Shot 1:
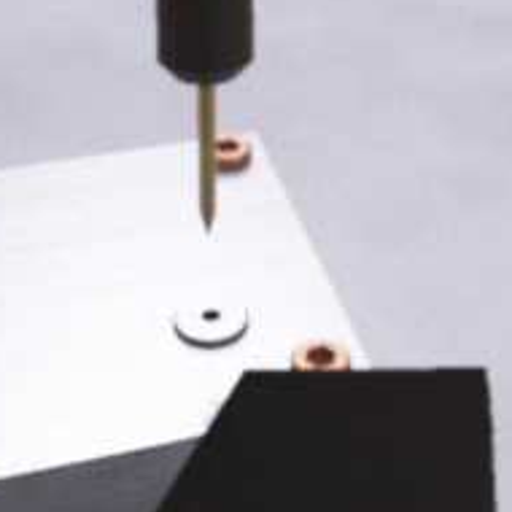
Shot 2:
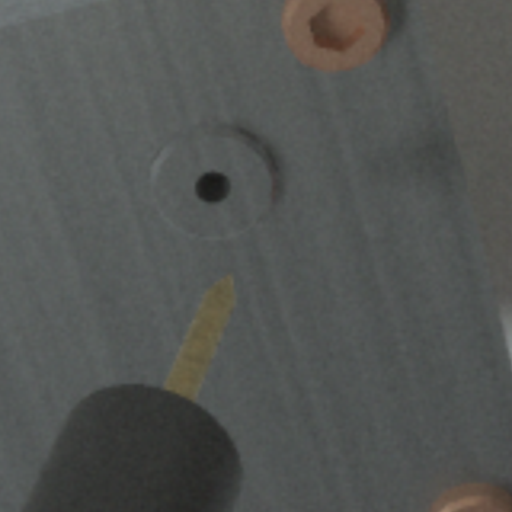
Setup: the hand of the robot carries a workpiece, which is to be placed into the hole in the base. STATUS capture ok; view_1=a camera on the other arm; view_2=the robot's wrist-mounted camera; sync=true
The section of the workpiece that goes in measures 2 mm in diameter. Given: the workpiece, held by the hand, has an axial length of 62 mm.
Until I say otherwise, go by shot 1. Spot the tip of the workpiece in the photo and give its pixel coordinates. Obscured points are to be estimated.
(208, 236)
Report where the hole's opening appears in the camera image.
(210, 315)
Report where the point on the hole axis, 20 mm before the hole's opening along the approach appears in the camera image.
(208, 170)
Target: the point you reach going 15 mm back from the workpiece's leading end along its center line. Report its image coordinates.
(206, 107)
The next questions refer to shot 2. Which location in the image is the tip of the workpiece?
(230, 275)
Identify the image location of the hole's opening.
(212, 187)
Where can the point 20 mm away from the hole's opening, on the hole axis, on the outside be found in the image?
(218, 344)
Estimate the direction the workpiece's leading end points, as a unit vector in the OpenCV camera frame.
[0.36, -0.47, 0.80]
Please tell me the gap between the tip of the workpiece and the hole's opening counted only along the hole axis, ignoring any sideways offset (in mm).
11.8
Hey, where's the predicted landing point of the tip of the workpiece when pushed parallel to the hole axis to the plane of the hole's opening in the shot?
(226, 188)
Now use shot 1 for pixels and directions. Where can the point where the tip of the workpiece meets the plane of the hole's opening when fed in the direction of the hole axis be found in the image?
(210, 320)
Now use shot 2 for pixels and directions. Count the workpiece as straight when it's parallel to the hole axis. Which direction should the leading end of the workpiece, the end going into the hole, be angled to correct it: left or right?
left
